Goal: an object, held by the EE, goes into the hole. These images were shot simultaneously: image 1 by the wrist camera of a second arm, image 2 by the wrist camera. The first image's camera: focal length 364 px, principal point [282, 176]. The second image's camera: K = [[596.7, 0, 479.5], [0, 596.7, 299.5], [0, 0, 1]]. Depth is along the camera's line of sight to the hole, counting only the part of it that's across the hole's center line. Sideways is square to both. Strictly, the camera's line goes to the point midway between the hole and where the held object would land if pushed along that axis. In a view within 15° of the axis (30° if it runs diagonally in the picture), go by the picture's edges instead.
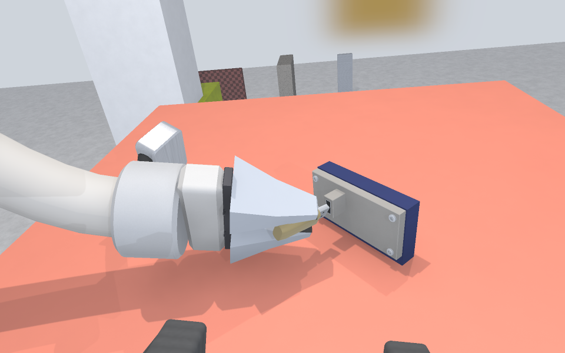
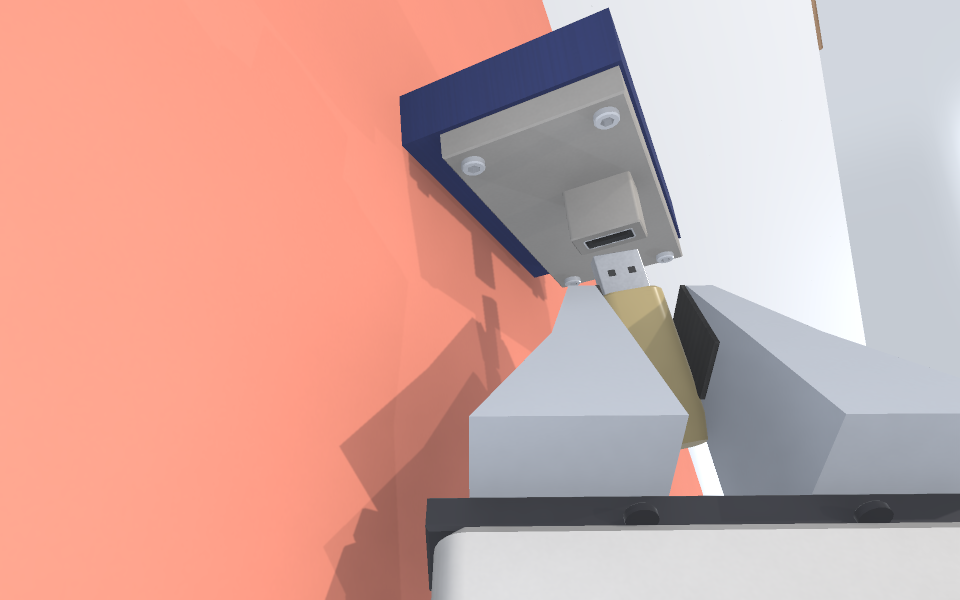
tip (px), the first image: [325, 209]
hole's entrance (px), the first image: [328, 207]
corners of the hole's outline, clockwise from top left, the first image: [326, 199], [330, 202], [330, 214], [326, 211]
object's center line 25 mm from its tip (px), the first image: [302, 220]
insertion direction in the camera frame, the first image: [0.78, -0.37, 0.49]
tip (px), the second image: [613, 256]
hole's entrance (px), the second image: [609, 239]
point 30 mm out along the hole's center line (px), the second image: [631, 348]
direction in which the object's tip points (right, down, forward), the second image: [-0.19, -0.89, 0.41]
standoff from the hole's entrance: 4.3 mm
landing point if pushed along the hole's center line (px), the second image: [610, 241]
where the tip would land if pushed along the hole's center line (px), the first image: [329, 207]

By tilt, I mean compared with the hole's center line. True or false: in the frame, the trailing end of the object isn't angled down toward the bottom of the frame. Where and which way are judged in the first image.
True

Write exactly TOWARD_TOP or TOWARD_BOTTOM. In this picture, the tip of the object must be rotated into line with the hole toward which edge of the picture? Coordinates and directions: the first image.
TOWARD_TOP

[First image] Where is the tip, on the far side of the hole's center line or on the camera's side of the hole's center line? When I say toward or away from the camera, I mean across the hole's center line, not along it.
camera's side

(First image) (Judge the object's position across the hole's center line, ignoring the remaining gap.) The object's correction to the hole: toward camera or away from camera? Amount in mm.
Away from camera, 1.0 mm.

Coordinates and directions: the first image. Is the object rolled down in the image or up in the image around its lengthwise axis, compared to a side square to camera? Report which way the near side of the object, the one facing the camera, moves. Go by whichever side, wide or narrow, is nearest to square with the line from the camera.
up

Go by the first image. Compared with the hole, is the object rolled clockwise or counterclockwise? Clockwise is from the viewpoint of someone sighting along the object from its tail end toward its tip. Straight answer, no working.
clockwise

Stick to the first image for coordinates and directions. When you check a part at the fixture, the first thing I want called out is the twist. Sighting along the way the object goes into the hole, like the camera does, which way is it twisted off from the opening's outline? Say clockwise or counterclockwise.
clockwise

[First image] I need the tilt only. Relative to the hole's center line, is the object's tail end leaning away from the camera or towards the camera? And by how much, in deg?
4 deg towards

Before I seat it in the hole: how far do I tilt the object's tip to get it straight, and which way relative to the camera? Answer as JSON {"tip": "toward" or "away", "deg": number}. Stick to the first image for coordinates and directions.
{"tip": "toward", "deg": 4}
